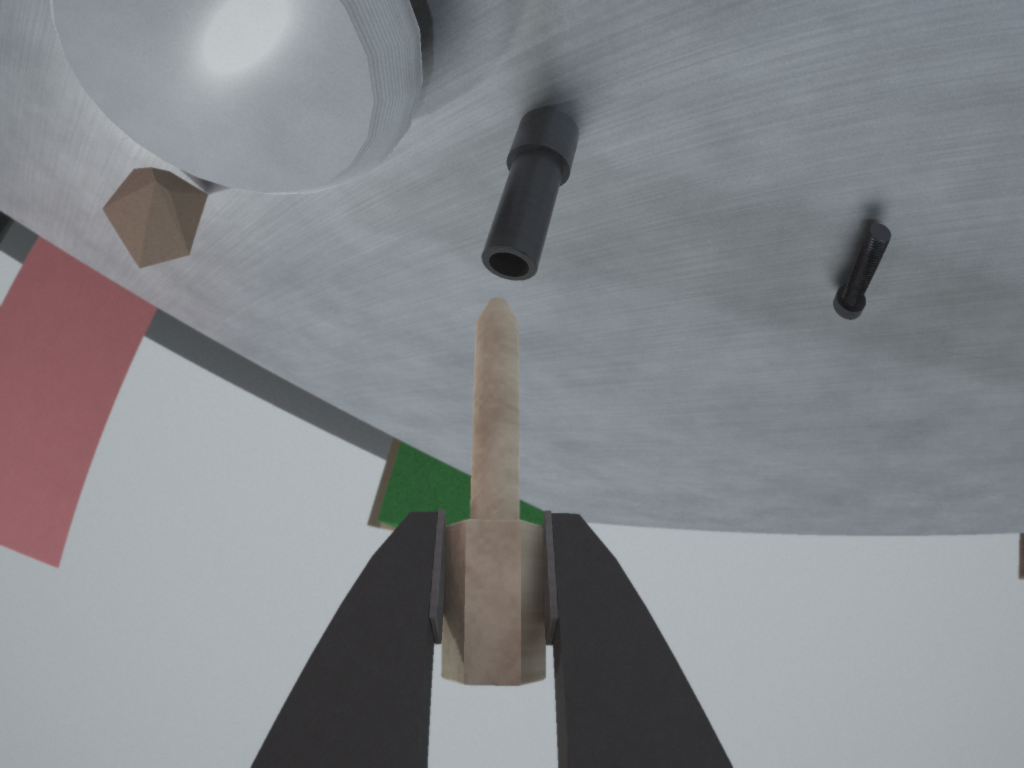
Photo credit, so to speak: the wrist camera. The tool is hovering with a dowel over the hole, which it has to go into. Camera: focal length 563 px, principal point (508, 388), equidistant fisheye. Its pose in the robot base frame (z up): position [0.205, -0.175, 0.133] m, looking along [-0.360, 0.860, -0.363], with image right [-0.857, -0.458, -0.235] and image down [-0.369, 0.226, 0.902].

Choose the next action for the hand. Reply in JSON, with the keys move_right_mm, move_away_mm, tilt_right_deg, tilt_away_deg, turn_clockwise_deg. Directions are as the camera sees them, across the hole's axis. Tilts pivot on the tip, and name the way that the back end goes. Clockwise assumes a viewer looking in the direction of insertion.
{"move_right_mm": 0.1, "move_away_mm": 0.9, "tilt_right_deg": -13, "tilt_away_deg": 3, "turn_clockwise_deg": 0}

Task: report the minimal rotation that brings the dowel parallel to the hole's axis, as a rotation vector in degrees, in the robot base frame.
[-7, 11, 0]

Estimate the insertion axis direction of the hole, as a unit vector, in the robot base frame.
[0.00, 0.00, -1.00]

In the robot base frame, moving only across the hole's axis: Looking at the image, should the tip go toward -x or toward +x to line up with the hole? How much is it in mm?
0.4 mm -x

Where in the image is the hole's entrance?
(508, 264)

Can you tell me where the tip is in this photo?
(497, 302)

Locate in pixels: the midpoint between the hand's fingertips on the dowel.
(494, 526)

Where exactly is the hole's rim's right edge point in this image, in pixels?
(528, 270)

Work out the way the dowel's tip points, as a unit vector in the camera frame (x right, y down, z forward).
[0.00, -0.92, 0.39]

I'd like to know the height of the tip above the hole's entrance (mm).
12.0

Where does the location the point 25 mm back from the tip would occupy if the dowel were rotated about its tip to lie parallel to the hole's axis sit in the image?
(470, 395)

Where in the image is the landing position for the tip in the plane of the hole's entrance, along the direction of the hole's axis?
(509, 262)

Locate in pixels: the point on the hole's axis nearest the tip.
(497, 304)
